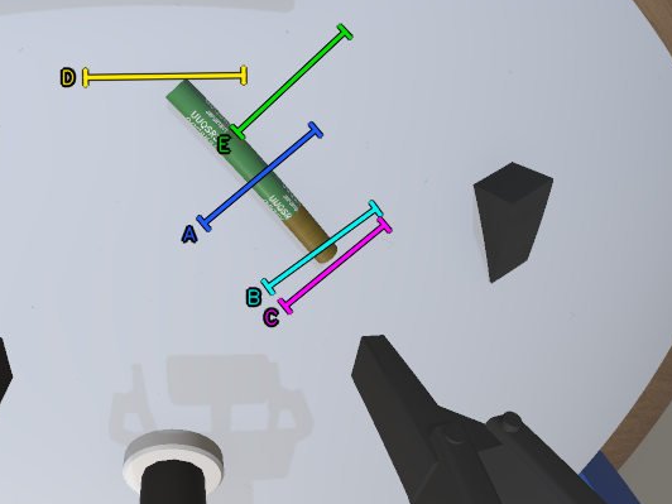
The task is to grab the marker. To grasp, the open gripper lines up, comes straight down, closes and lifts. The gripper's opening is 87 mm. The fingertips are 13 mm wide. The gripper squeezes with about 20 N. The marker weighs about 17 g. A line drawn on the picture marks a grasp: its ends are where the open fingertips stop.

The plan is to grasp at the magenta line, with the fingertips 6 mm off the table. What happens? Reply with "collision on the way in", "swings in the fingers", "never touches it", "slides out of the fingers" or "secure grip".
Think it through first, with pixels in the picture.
Open fingertips: (285, 306) and (384, 224)
Way in: clear.
Between the pads: nothing. They close 6 mm to the side of it.
Answer: never touches it
